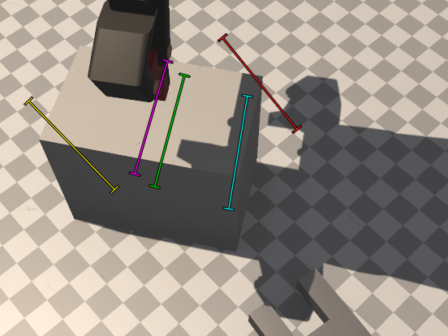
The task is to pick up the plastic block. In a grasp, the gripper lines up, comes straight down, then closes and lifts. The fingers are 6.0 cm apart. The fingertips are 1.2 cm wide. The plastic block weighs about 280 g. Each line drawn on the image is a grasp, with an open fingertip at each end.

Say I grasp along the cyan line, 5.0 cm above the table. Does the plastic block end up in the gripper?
Yes
